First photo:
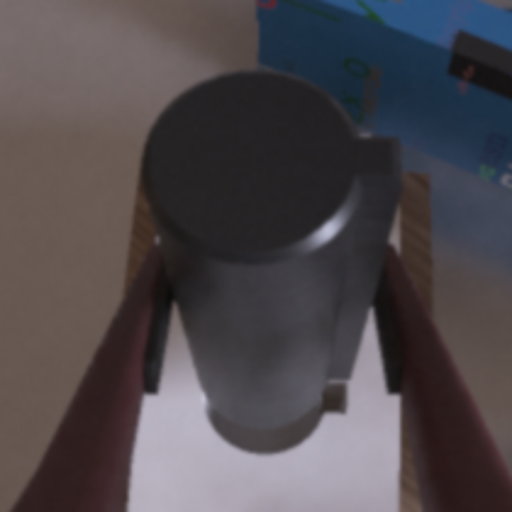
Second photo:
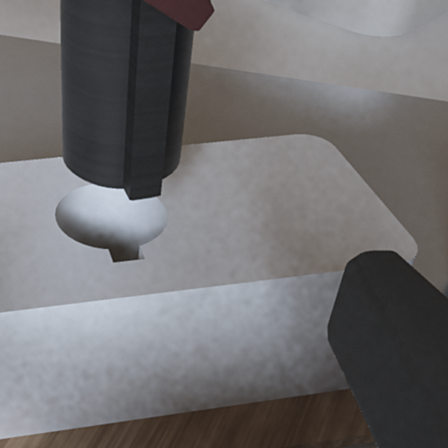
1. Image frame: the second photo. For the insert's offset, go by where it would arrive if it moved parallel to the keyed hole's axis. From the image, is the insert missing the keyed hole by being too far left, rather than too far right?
No
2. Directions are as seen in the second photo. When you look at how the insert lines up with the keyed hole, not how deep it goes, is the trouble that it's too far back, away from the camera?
Yes
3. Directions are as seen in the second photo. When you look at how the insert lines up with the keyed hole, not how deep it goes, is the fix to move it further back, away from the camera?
No
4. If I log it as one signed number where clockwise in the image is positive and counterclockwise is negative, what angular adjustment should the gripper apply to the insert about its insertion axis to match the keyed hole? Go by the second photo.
3°
